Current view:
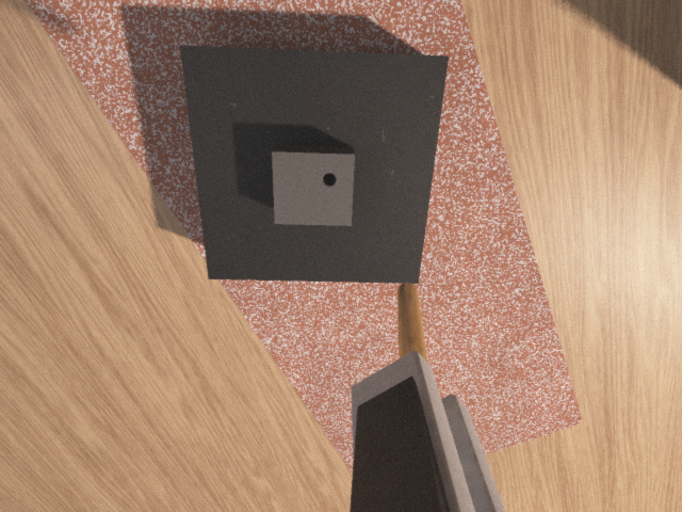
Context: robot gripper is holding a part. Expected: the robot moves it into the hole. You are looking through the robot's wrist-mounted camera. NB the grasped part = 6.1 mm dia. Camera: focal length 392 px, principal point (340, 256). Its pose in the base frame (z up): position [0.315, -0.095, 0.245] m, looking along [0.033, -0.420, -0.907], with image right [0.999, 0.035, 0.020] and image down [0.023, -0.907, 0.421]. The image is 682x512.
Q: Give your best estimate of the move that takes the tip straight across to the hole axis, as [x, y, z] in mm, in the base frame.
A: [-24.0, 11.2, 0.0]
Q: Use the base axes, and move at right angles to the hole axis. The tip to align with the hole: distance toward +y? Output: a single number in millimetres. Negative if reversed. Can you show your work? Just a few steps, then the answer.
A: Move to the right ≈ -21.0 mm, along [0.98, 0.22, 0.00]
Move further from the camera ≈ -16.2 mm, along [0.22, -0.98, 0.00]
y: -21.0 × 0.22 + -16.2 × -0.98 = 11.3 mm
Final answer: 11.3
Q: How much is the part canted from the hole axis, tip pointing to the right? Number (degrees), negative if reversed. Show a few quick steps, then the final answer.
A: Tip at (407, 291)
20 mm back along its center line: (410, 327)
If it were straight, that would be at (421, 332)
The difference has a component of 10.2 px to the left
At about 4.06 px/mm, that's 10.2 / 4.06 = 2.5 mm
Its back end leans asin(2.5 / 20) = 7° that way, so its tip points to the right
Final answer: 7
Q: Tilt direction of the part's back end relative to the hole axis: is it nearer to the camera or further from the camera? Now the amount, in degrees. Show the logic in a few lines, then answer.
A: Tip at (407, 291)
20 mm back along its center line: (410, 327)
If it were straight, that would be at (421, 332)
The difference has a component of 6.2 px nearer to the camera
At about 3.29 px/mm, that's 6.2 / 3.29 = 1.9 mm
Its back end leans asin(1.9 / 20) = 5° that way, so its tip points further from the camera
Final answer: nearer, 5 degrees
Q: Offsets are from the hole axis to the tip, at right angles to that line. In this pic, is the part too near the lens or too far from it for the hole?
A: Too far
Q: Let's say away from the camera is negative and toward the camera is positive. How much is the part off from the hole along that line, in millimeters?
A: -16.2 mm
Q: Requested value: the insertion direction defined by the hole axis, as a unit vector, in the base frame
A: [0.00, 0.00, -1.00]
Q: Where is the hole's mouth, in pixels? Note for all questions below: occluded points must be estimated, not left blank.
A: (329, 179)
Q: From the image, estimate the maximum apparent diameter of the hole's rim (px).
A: 13 px
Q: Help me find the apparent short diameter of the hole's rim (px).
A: 13 px
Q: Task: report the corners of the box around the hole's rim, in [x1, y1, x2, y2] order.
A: [322, 173, 335, 186]
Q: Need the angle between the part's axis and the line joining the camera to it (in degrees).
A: 26 degrees
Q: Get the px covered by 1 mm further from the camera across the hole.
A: 2.1
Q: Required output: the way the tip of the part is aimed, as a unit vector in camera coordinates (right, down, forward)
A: [0.12, -0.35, 0.93]
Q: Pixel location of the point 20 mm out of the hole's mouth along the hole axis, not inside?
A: (328, 190)
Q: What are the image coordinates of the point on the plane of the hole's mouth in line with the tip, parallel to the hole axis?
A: (377, 203)
